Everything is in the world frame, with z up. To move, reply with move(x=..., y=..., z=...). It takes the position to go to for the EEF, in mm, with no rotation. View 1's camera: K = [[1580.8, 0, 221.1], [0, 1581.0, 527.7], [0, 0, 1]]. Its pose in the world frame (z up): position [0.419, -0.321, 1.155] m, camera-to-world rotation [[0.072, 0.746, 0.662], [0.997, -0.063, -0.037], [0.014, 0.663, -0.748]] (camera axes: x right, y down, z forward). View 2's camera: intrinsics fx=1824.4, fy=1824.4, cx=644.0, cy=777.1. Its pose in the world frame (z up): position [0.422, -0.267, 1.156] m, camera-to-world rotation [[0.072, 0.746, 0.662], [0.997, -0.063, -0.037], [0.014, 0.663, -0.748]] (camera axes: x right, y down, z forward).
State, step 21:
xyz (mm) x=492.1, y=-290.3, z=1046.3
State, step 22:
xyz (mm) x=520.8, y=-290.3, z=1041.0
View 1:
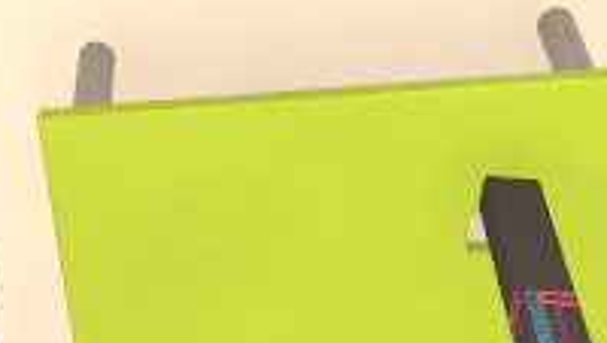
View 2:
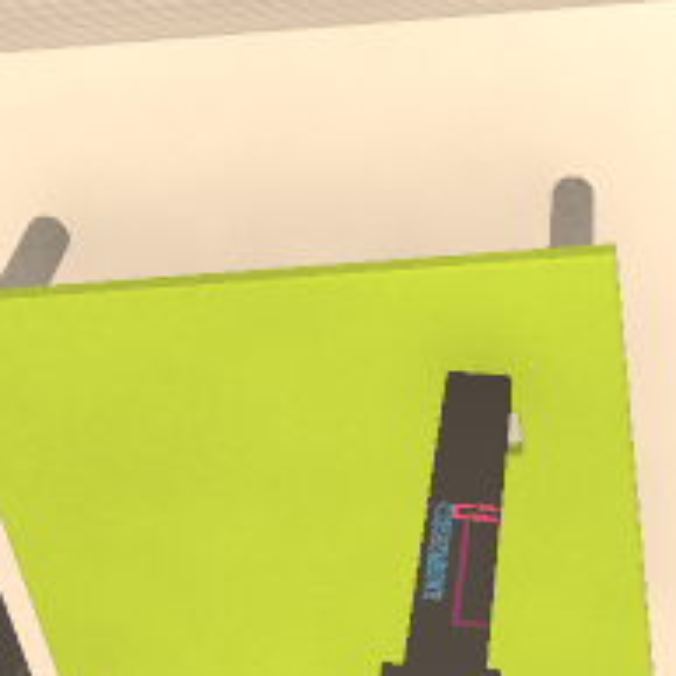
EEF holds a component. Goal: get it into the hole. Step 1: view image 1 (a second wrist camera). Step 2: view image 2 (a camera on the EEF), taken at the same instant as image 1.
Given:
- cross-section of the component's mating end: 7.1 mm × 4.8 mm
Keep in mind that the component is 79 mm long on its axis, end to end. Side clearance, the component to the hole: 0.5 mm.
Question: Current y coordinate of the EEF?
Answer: -290.3 mm
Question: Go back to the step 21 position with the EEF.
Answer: move(x=492.1, y=-290.3, z=1046.3)
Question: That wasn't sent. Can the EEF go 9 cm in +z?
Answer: move(x=520.8, y=-290.3, z=1131.0)
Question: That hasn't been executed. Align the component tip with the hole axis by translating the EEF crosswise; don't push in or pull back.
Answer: move(x=528.0, y=-290.7, z=1041.0)
